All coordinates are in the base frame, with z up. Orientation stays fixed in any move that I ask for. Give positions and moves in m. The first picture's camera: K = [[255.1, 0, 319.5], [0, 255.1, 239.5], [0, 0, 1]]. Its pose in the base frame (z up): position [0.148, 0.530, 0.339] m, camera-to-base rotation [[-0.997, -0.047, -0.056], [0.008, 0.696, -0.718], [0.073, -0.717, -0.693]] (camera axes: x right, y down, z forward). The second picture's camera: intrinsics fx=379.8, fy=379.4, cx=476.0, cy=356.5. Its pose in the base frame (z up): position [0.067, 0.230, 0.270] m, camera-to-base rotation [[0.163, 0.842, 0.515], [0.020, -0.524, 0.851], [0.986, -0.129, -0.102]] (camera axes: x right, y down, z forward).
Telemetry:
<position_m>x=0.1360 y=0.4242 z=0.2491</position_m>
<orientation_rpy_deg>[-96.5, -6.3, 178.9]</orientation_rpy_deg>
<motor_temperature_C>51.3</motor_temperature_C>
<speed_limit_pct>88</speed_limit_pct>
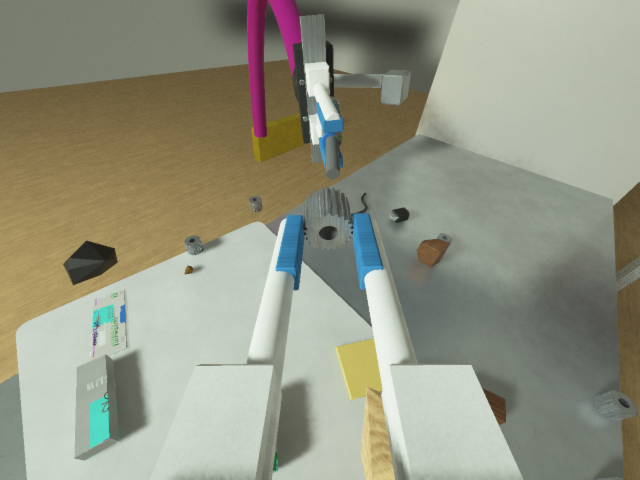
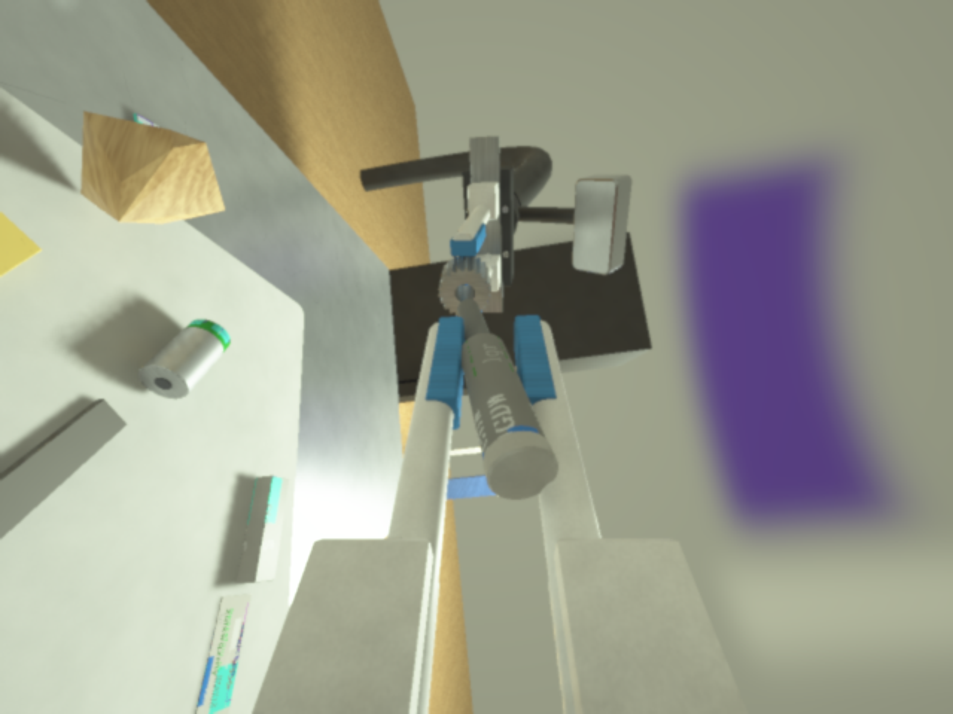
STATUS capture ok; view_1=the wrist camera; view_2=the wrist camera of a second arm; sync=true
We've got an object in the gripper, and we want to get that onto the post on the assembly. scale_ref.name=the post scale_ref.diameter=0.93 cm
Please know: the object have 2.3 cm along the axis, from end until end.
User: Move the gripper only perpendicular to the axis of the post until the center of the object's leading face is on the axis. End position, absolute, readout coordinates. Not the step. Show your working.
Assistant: Now at x=0.1360 y=0.4242 z=0.2491
Move by x=-0.0050 y=-0.0003 z=-0.0015
x: 0.1360 - 0.0050 = 0.1310
y: 0.4242 - 0.0003 = 0.4239
z: 0.2491 - 0.0015 = 0.2476
=> x=0.1310 y=0.4239 z=0.2476
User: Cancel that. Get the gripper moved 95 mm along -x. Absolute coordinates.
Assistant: x=0.0410 y=0.4242 z=0.2491
